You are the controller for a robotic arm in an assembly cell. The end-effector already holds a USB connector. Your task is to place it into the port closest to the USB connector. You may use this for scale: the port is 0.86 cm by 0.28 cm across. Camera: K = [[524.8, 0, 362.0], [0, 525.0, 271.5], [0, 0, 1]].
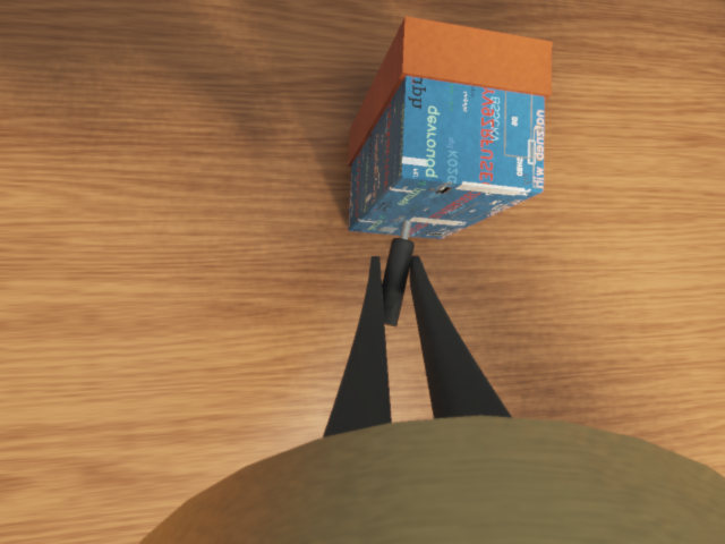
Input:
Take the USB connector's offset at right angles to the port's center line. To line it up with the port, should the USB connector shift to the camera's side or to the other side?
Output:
the other side

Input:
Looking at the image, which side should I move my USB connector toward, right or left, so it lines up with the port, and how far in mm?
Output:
Right, 11.8 mm

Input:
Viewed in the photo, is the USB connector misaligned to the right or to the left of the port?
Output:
Left

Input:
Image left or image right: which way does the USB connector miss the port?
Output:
Image left

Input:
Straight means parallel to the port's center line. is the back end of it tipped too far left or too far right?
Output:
left

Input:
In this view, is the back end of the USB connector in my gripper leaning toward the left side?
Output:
Yes

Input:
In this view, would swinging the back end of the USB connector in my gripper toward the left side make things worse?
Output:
Yes
